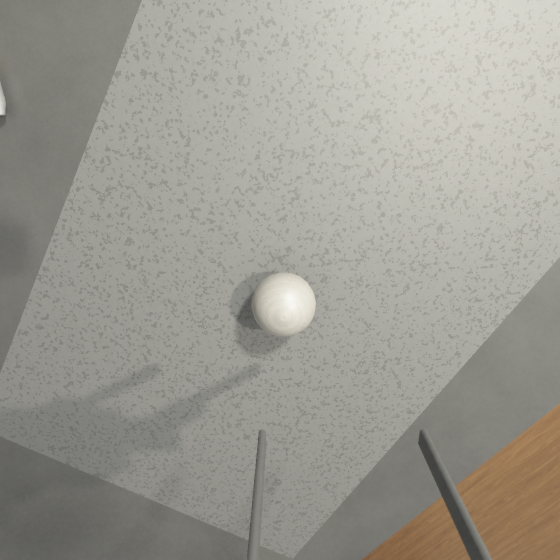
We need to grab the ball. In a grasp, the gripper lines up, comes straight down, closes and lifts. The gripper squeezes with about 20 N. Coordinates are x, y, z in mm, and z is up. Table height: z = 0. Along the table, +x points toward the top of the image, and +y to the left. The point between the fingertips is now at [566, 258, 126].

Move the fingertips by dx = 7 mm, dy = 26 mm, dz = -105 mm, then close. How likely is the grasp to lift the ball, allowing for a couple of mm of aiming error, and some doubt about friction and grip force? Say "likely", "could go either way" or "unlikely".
could go either way

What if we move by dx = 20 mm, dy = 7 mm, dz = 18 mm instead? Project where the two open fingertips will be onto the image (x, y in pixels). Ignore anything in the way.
[243, 431] and [424, 430]

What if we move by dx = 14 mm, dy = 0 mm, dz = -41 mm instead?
[269, 357] and [394, 356]

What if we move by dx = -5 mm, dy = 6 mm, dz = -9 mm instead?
[255, 430] and [397, 430]

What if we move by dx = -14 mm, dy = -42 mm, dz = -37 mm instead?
[347, 408] and [469, 407]

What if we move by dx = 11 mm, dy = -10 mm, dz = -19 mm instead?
[290, 388] and [430, 387]

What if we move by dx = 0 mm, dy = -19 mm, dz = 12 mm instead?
[312, 461] and [478, 460]

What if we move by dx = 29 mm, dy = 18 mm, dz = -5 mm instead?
[221, 372] and [378, 371]

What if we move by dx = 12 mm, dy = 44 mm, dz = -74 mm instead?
[200, 331] and [306, 330]
